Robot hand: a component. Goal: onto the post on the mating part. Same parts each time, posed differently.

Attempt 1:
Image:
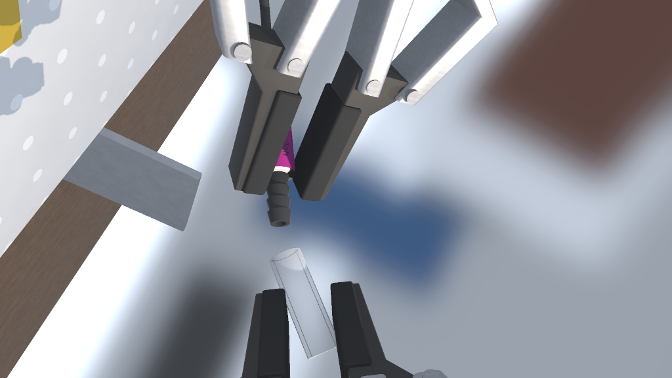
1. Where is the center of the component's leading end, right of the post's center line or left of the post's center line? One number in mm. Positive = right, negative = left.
0.7
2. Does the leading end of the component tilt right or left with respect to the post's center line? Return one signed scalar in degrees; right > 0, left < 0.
-17.7
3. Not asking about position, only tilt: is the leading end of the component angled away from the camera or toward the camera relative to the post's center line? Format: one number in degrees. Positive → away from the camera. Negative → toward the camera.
-1.3
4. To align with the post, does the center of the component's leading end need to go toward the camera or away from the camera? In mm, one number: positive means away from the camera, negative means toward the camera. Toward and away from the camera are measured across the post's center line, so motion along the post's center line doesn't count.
-11.7
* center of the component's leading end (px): (284, 254)
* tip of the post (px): (280, 223)
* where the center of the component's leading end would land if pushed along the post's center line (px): (282, 234)

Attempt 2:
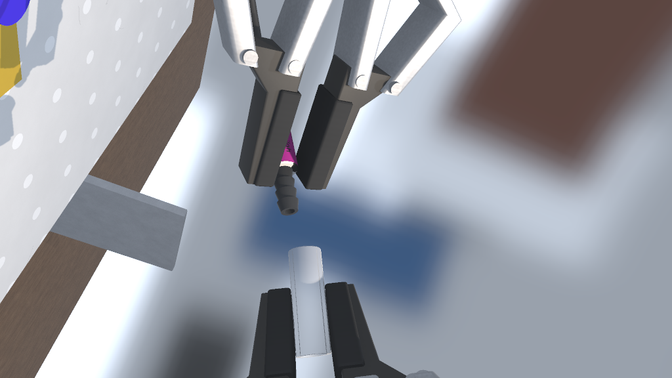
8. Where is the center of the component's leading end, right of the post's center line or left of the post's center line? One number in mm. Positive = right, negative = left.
2.7
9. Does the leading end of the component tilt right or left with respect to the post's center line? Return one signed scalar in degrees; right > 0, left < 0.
5.7
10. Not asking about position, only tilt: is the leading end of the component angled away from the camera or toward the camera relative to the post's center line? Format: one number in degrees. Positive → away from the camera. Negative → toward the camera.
-3.6
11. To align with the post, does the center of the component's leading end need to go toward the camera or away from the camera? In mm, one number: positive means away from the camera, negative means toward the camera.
2.0
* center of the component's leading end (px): (304, 250)
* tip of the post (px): (289, 211)
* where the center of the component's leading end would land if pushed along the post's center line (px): (296, 207)

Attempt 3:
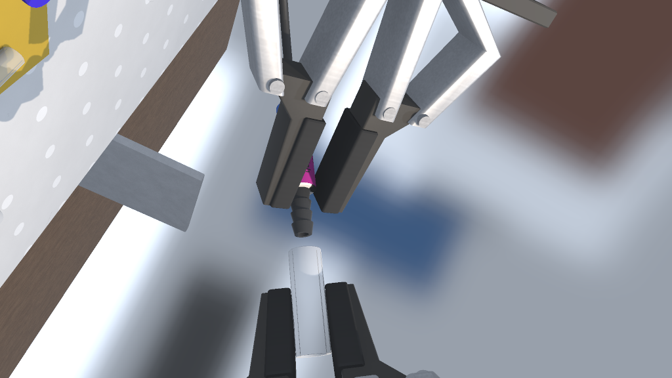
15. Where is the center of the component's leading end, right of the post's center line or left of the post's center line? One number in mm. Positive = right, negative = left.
-0.1
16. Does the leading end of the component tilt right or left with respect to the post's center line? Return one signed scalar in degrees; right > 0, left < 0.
0.0
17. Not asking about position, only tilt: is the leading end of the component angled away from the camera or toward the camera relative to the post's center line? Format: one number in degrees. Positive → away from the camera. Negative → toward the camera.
0.0
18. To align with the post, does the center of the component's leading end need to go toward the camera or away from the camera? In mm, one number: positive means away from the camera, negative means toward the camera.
4.4
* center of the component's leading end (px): (304, 250)
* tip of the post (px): (303, 234)
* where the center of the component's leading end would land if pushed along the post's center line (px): (302, 230)

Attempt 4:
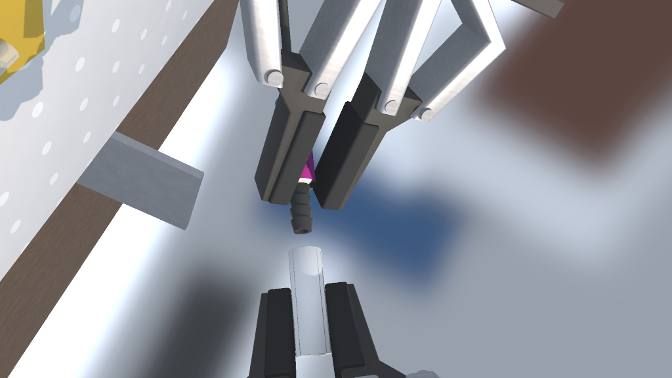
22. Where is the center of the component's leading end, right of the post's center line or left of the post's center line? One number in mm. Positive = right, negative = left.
0.0
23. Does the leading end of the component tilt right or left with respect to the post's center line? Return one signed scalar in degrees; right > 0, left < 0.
0.0
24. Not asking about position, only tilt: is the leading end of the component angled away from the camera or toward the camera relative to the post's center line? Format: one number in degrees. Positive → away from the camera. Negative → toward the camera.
0.0
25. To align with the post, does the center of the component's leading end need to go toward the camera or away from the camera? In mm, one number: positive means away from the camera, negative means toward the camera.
0.0
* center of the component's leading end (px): (304, 250)
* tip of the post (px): (302, 231)
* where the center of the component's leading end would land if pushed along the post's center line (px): (302, 231)

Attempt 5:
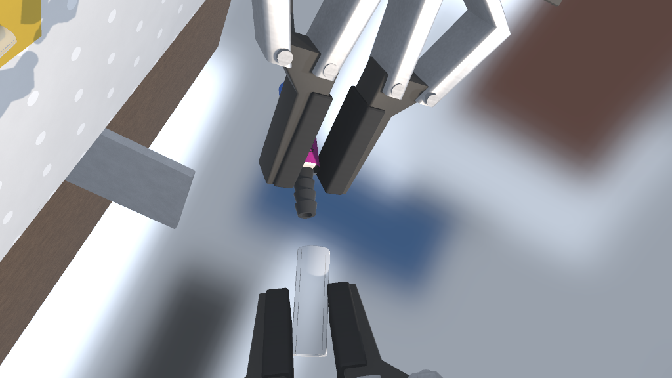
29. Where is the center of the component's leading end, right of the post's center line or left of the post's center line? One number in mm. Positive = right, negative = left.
1.3
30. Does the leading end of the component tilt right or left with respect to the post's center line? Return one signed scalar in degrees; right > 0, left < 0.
8.0
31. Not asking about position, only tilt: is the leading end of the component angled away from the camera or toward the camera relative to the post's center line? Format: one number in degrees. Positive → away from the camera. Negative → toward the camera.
0.7
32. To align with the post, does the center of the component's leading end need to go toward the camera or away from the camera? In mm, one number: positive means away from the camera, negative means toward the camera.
-2.4
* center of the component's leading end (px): (313, 250)
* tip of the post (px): (306, 215)
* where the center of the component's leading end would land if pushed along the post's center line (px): (310, 217)
